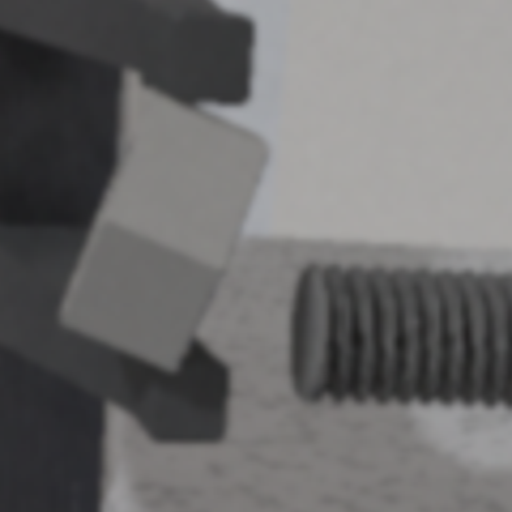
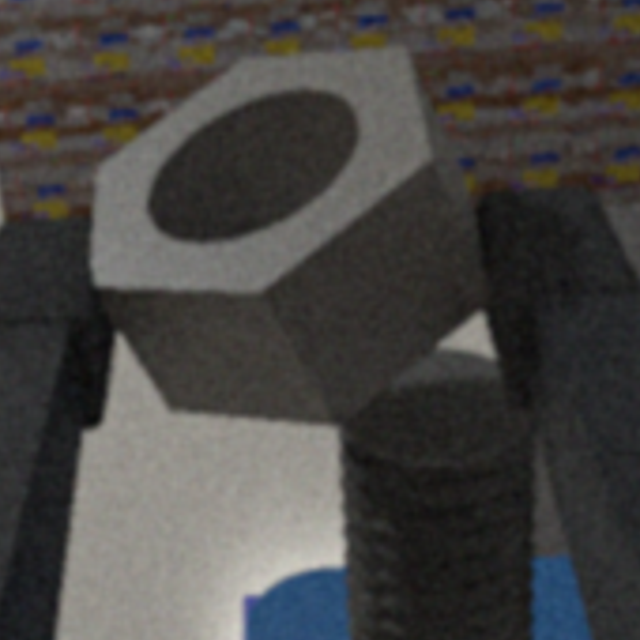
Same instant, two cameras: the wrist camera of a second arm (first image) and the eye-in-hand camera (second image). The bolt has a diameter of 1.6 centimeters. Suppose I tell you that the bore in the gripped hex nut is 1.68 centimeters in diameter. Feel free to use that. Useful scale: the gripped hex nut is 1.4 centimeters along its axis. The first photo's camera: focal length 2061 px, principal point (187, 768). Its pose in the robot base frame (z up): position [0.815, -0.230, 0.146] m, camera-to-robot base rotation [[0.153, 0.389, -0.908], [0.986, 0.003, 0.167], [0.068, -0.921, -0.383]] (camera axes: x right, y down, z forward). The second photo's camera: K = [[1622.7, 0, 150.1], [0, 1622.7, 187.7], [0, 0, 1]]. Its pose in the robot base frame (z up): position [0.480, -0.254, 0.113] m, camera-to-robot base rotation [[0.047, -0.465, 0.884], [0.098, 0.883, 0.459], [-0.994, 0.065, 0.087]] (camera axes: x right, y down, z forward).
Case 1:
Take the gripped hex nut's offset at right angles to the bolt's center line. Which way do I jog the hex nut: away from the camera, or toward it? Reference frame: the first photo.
away
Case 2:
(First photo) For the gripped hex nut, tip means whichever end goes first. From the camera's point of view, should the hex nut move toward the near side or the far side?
Toward the far side.
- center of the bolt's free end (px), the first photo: (303, 333)
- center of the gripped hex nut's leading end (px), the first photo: (220, 253)
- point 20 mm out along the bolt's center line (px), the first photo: (127, 326)
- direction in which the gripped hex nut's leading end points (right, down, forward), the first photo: [0.92, 0.37, 0.16]
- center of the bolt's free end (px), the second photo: (435, 398)
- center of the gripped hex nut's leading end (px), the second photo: (322, 295)
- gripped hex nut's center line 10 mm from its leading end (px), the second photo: (270, 199)
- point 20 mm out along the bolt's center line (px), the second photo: (430, 174)
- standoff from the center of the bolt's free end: 10.1 mm
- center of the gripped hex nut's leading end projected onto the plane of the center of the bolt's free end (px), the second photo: (328, 403)
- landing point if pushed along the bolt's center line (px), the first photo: (309, 257)
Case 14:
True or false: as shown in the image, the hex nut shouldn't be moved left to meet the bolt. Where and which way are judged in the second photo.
True
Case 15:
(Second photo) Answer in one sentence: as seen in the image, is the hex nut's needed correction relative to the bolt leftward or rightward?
Its needed correction is rightward.
